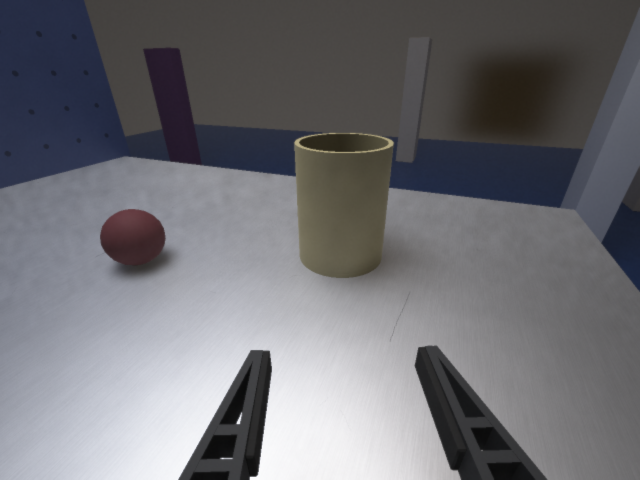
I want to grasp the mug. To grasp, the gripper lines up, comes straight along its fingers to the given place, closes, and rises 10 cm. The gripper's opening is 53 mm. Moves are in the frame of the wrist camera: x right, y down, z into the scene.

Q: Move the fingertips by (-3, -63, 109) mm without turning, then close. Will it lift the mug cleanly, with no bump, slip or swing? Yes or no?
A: No

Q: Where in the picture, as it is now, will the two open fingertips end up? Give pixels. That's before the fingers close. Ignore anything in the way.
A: (290, 212) and (364, 211)

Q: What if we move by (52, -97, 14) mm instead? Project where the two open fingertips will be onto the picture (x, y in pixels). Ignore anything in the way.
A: (404, 108) and (532, 107)

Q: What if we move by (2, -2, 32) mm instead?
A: (287, 328) and (399, 326)

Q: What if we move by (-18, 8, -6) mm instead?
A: (217, 390) and (370, 386)
